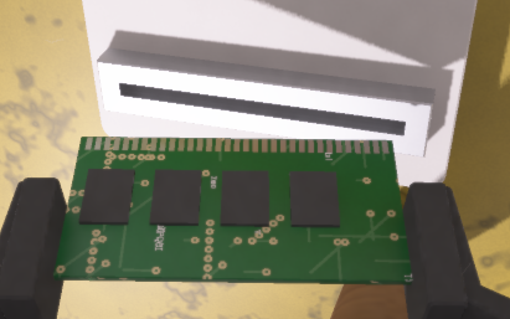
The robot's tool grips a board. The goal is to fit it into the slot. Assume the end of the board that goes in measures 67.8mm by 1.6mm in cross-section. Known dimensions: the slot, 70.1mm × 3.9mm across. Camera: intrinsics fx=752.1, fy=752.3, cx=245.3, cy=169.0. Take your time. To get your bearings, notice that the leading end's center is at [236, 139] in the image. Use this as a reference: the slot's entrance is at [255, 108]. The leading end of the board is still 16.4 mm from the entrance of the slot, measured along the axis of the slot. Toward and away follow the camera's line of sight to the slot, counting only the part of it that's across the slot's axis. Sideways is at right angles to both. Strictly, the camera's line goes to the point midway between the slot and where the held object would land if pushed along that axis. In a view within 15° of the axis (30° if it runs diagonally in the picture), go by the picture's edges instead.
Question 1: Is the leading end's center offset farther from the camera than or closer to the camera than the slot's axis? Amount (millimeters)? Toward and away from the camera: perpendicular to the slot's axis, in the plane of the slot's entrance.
closer, 1.8 mm
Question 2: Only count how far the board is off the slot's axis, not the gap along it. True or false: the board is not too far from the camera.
True
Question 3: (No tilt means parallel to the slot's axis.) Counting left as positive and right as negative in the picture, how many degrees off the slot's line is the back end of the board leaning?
-19.3°
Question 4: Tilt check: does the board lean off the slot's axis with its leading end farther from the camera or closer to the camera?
closer
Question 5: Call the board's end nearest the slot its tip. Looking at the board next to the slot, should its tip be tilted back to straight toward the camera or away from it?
Its tip should be tilted back away from the camera.
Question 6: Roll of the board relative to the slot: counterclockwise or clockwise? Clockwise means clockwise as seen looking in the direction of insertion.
clockwise
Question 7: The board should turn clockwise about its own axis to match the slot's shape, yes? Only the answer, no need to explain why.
no
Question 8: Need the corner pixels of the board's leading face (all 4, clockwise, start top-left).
[87, 135], [386, 139], [385, 144], [88, 140]
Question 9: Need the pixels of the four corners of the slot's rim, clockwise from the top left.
[118, 82], [405, 121], [404, 136], [120, 96]
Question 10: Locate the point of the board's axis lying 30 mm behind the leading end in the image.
[233, 256]
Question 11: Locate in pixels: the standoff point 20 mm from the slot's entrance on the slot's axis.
[230, 155]
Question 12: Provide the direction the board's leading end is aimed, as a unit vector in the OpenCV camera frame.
[0.01, -0.78, 0.63]
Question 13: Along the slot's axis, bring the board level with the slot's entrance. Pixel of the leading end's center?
[256, 101]
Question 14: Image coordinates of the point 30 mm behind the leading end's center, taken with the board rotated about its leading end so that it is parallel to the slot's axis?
[190, 227]
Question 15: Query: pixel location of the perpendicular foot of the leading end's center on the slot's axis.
[235, 146]
